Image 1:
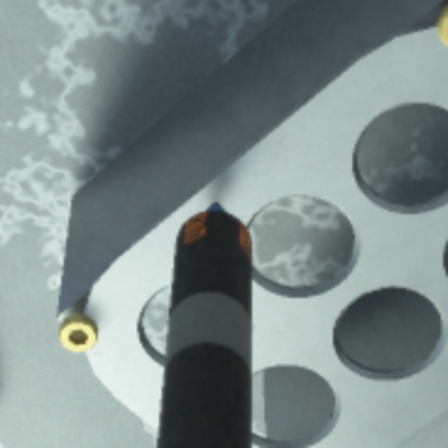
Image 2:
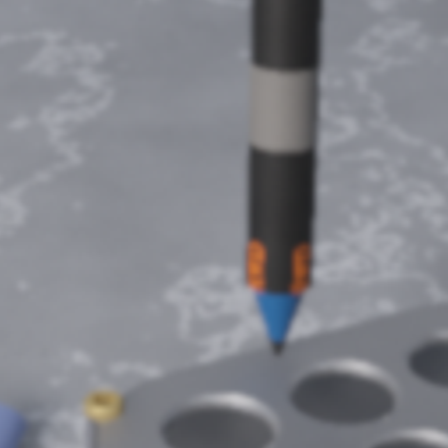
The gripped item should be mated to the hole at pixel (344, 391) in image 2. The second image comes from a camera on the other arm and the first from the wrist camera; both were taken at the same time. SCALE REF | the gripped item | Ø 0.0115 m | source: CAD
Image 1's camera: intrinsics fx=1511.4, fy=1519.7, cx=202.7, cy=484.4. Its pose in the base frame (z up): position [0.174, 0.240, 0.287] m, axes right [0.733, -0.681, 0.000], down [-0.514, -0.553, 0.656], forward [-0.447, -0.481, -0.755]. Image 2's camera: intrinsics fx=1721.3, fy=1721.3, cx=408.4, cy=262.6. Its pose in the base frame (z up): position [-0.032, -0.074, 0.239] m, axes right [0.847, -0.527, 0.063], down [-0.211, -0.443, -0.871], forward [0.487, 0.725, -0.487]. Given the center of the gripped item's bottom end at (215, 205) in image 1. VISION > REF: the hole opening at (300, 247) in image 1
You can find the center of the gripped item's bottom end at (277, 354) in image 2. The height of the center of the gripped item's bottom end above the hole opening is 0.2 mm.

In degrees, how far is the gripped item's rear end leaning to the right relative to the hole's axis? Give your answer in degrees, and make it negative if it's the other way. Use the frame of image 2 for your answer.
0
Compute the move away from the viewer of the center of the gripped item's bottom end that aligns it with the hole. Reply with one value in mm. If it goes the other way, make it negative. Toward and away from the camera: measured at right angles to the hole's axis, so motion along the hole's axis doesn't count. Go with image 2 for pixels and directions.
-11
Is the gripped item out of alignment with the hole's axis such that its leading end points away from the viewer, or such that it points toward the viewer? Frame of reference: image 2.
toward
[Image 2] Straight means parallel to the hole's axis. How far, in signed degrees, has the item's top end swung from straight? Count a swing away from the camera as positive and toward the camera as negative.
+6°
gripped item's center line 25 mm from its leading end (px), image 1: (212, 279)
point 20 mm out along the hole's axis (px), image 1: (306, 318)
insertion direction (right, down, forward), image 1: [0.00, -0.66, 0.75]
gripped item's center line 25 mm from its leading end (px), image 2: (281, 221)
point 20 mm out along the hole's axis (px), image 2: (349, 289)
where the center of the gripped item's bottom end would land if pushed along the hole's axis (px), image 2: (277, 355)
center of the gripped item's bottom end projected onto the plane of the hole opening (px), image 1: (215, 204)
